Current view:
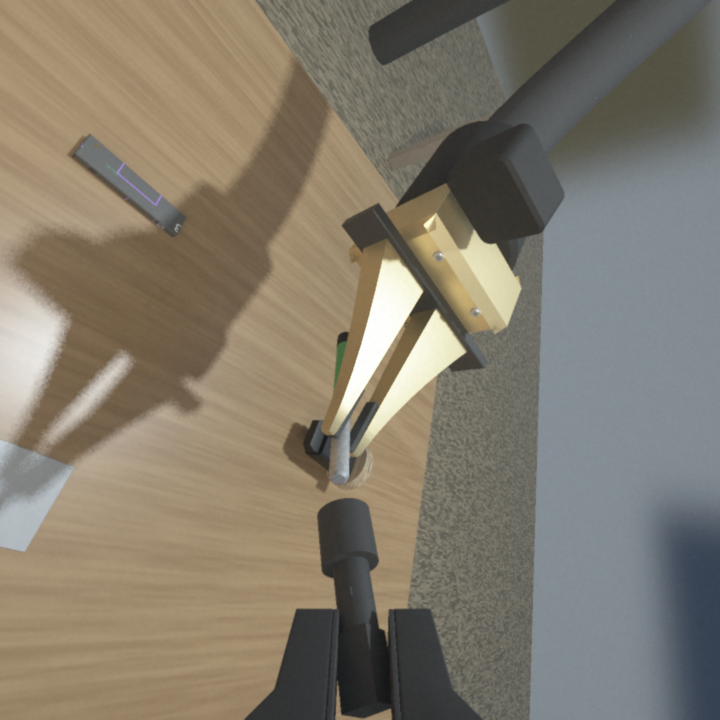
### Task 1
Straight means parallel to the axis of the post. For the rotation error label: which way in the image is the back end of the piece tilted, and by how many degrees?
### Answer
Right, 9.1°
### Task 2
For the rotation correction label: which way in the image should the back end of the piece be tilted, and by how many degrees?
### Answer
Left, 9.1°
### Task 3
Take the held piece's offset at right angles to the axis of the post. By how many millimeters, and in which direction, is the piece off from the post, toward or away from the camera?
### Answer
10.6 mm toward the camera
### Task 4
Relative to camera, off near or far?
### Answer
Near
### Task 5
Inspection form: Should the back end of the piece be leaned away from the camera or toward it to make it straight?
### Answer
The back end should be leaned 6.0° toward the camera.
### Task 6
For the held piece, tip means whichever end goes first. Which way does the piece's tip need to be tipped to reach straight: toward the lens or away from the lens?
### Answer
Away from the lens, by 6.0°.
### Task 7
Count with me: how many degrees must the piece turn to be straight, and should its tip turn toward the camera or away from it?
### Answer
6.0 degrees, away from the camera.
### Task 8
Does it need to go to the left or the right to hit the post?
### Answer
left
